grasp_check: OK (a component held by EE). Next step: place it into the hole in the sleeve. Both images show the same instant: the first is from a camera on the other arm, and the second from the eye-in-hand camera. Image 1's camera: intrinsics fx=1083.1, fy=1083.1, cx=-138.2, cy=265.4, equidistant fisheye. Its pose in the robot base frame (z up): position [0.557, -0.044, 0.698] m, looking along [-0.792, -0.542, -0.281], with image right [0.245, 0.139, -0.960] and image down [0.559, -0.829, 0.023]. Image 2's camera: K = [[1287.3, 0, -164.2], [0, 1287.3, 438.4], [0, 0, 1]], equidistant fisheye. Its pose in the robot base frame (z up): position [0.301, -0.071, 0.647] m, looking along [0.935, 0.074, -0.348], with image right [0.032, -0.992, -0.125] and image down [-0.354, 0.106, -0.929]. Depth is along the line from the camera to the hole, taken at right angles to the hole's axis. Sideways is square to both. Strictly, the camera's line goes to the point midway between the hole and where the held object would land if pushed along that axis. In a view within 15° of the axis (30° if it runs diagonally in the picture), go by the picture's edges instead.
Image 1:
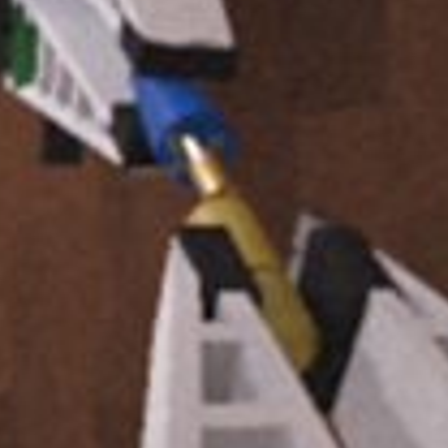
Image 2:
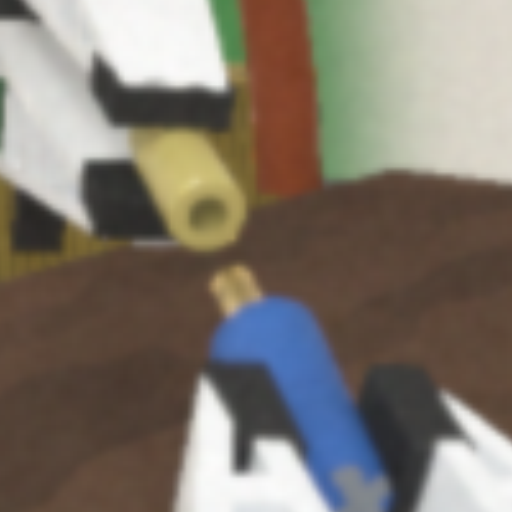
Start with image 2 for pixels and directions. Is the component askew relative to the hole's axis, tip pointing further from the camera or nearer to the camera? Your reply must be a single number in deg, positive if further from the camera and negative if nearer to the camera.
0

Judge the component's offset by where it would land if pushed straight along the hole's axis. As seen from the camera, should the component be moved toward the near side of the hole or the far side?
near

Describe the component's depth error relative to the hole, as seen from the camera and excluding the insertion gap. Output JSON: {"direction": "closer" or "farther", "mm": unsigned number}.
{"direction": "farther", "mm": 3.9}

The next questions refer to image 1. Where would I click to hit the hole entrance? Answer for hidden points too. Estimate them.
(218, 230)

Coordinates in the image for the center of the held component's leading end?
(223, 198)

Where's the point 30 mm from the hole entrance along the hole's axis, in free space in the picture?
(165, 129)

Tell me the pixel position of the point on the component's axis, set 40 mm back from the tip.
(158, 83)

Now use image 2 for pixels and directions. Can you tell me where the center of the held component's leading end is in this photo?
(231, 283)

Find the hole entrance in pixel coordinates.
(207, 215)

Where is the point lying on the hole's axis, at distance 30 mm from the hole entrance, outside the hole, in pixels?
(276, 338)

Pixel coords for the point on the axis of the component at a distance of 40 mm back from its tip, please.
(334, 485)

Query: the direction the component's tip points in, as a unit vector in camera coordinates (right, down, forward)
[0.00, -0.57, 0.82]

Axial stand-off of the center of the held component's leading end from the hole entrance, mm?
10.3 mm

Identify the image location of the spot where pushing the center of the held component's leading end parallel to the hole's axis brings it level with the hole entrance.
(210, 244)

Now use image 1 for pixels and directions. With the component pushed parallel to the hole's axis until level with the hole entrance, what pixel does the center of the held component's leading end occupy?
(244, 236)

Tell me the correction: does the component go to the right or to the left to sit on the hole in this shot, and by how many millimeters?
To the left, 2.8 millimeters

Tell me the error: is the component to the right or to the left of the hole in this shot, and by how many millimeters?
To the right, 2.8 millimeters
